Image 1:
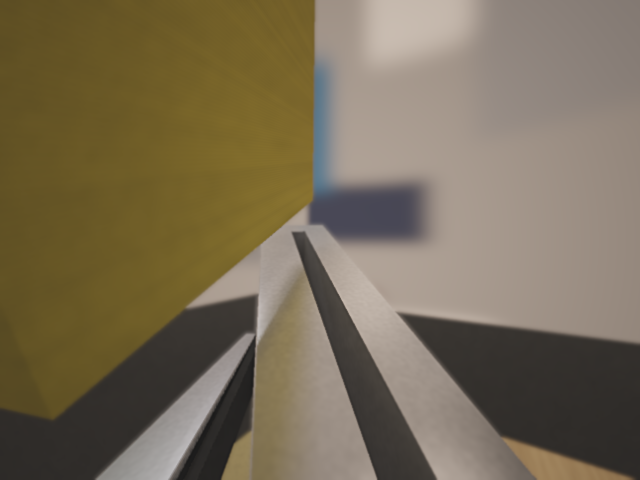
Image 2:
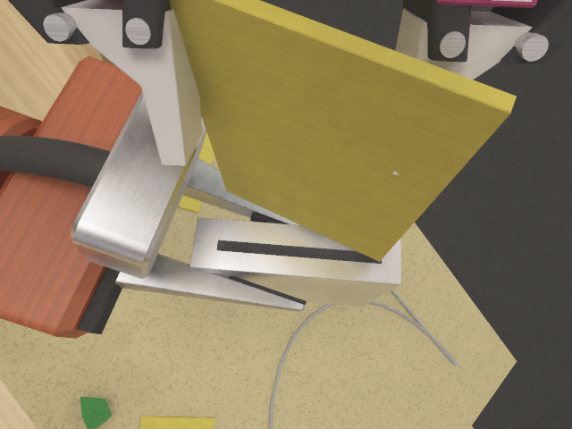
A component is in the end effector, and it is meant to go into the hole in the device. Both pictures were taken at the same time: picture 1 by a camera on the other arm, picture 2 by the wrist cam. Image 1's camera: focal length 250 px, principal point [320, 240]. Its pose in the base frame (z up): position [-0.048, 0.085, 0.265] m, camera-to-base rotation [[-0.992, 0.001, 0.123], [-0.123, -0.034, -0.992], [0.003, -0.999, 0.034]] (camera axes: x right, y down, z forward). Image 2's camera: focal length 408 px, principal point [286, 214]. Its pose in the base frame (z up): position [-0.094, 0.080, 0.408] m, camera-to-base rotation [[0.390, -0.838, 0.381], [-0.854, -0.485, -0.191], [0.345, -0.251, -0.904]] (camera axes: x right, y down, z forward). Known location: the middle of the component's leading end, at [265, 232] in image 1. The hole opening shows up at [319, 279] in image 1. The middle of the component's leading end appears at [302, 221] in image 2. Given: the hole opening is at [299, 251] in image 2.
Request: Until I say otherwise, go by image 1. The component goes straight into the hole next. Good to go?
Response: No. Roll the component 22° counterclockwise, as seen from its back end. Shift the component 9.8 mm right and 0.8 mm away from the camera. Then push it straight in.
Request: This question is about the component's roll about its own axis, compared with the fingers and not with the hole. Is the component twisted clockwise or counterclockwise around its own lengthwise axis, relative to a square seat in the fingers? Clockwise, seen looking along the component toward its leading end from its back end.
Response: clockwise
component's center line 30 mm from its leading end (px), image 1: [254, 17]
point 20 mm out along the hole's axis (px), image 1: [324, 170]
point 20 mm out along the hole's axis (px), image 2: [301, 238]
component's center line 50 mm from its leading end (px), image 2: [309, 159]
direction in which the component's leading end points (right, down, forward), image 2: [0.00, 0.35, 0.94]
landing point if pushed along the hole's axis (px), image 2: [301, 228]
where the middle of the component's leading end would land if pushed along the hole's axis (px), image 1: [266, 281]
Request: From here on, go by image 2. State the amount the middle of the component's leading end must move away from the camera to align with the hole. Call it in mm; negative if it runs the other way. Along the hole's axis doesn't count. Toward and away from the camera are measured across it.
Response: -9.8
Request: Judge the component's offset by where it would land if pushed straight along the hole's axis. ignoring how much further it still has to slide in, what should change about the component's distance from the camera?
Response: make it closer
